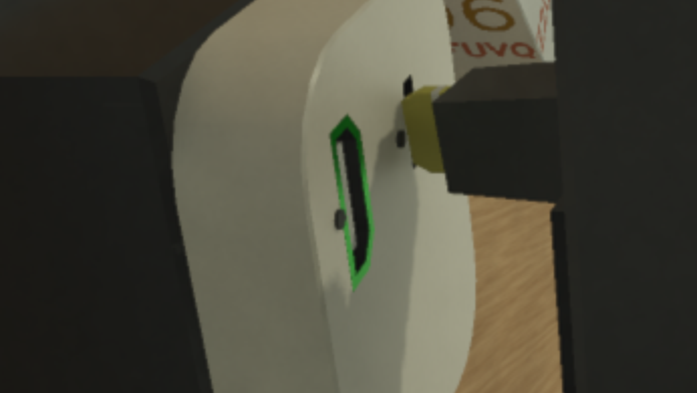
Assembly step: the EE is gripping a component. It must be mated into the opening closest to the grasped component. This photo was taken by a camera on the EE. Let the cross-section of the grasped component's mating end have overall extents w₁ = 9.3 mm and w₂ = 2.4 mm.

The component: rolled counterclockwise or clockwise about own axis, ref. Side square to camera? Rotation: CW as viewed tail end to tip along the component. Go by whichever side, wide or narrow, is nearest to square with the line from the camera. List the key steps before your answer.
Across its tip, its midline runs from [404, 97] to [416, 160]
Square to the camera, that would run from [411, 95] to [410, 163]
So it's rolled about 23° counterclockwise
Final answer: counterclockwise
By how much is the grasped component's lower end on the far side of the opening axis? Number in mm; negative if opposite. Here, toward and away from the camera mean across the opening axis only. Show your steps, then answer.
Tip at [410, 129], opening at [412, 121]
Gap along the axis ≈ 0.5 mm
Pushed straight in, it lands at [406, 129]
Its miss has a component of 6.1 px towards the camera
Scale that way ≈ 3.05 px/mm
Offset = 6.1 / 3.05 = 2.0 mm
Final answer: -2.0
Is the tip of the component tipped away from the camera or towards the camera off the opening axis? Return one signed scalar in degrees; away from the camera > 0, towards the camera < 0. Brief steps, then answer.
If it were straight, the component would be seen about 71° from end-on
It's seen about 61° from end-on
Its tail end leans 71 - 61 = 10° towards the camera, so its tip points away from the camera
Final answer: +10
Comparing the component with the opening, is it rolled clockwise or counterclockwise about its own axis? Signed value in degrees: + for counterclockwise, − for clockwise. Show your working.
Across its tip, its midline runs from [404, 97] to [416, 160]
Matched to the opening, that would run from [404, 98] to [417, 160]
So it's rolled about 1° clockwise
Final answer: -1
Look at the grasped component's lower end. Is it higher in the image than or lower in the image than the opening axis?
lower
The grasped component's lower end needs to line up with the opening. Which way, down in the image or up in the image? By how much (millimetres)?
0.8 mm up
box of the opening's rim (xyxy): [402, 75, 421, 167]
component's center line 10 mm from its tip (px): [496, 129]
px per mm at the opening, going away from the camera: 3.0
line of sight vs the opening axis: 71°
